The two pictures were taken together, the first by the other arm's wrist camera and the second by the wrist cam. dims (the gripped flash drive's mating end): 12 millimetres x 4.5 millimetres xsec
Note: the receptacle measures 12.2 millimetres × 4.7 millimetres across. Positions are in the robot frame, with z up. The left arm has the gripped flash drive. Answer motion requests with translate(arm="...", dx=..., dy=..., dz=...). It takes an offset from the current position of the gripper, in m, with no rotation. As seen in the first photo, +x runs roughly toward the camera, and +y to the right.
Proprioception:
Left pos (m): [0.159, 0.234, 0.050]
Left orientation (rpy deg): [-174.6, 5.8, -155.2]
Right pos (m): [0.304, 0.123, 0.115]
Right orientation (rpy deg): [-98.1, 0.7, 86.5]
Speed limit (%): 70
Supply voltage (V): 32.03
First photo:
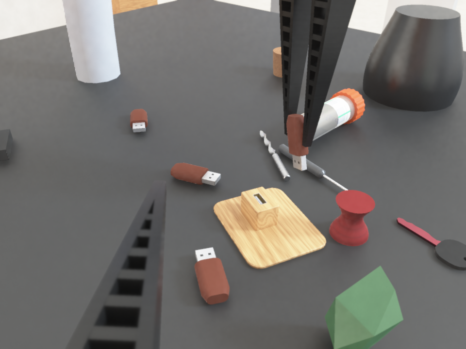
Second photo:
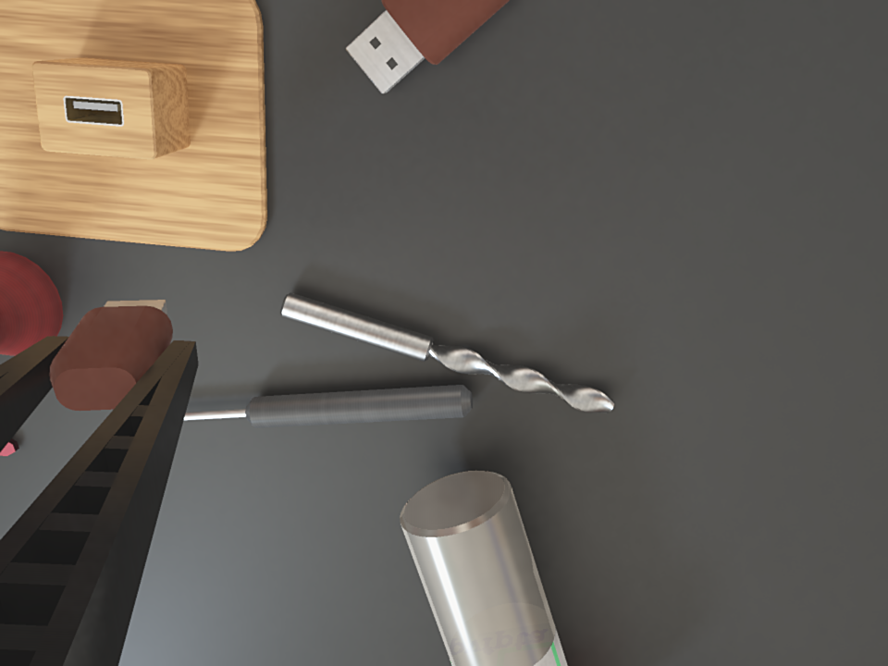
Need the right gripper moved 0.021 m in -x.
translate(arm="right", dx=-0.021, dy=0.000, dz=0.000)
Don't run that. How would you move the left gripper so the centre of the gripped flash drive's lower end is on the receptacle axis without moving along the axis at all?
translate(arm="left", dx=0.025, dy=-0.032, dz=0.000)
